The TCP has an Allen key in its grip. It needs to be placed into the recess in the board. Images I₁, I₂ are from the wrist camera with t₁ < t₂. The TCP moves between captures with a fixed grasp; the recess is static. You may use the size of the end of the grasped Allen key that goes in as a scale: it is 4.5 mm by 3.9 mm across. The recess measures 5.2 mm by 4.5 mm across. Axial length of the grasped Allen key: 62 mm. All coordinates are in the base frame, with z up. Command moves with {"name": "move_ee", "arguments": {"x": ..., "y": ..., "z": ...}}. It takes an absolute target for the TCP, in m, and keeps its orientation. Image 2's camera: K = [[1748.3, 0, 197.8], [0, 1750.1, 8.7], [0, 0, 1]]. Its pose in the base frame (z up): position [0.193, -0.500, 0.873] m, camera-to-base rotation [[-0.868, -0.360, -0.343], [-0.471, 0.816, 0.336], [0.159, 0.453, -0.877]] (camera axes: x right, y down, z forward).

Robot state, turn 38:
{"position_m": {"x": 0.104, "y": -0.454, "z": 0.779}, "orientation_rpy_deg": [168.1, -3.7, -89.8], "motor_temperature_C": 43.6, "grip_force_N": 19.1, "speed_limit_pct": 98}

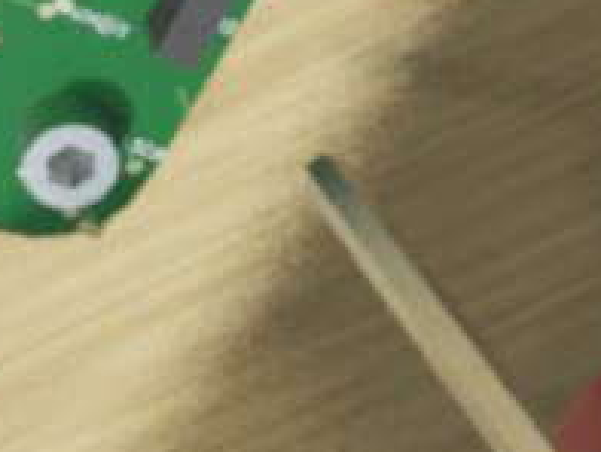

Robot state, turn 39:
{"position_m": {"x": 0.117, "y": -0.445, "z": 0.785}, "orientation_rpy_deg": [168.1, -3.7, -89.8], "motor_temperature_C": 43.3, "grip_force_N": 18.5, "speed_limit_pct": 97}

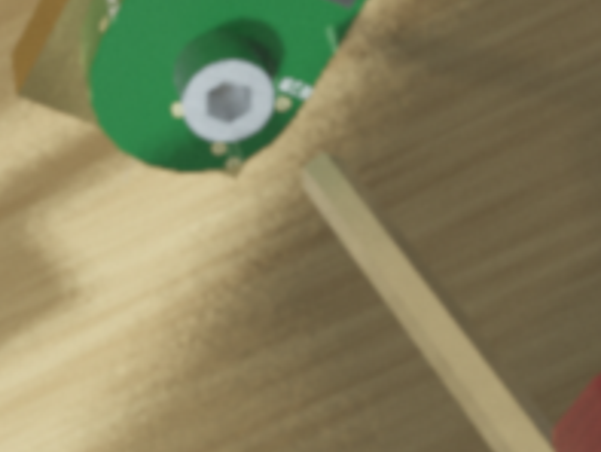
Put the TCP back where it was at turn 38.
{"name": "move_ee", "arguments": {"x": 0.104, "y": -0.454, "z": 0.779}}

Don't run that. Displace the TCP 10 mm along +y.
{"name": "move_ee", "arguments": {"x": 0.117, "y": -0.435, "z": 0.785}}
